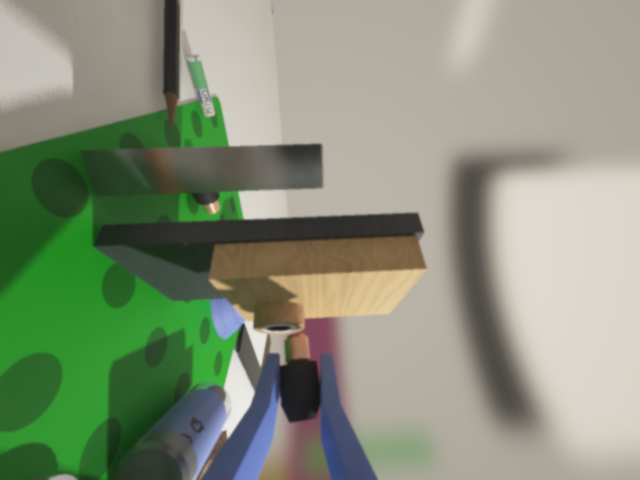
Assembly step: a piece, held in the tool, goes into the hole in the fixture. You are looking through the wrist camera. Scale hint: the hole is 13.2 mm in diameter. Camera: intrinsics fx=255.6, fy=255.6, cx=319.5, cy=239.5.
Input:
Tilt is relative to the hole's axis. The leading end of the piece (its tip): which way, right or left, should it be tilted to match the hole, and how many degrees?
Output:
Right, 5°
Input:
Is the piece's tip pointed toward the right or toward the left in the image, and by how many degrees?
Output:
Toward the left, 5°
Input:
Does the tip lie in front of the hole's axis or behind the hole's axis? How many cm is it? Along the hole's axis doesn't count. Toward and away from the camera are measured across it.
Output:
Behind, 0.10 cm
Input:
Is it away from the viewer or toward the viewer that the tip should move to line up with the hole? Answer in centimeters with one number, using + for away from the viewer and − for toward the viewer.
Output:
-0.10
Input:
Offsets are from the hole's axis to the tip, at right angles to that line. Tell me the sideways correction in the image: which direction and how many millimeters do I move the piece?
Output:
Left, 8.8 mm
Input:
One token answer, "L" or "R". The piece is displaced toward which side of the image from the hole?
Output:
R
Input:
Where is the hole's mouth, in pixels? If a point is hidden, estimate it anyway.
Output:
[279, 328]
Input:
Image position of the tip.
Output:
[295, 335]
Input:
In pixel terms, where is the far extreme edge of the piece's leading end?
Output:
[295, 337]
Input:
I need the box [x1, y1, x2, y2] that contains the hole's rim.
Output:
[266, 325, 291, 331]
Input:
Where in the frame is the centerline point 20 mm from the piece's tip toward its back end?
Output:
[299, 378]
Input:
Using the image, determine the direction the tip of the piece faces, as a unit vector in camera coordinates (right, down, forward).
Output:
[-0.14, -0.83, 0.53]
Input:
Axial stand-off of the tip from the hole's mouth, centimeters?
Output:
0.36 cm
